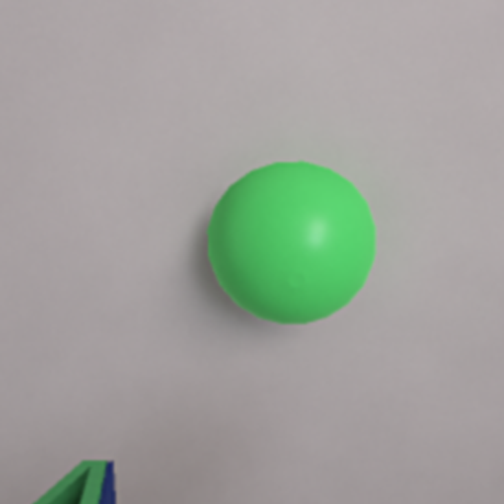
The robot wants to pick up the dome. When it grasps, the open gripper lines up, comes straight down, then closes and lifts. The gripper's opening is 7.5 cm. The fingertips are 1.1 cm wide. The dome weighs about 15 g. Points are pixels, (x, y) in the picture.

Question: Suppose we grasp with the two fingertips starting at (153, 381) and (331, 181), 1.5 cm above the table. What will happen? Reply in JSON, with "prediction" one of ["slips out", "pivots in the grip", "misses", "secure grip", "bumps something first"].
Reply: {"prediction": "slips out"}
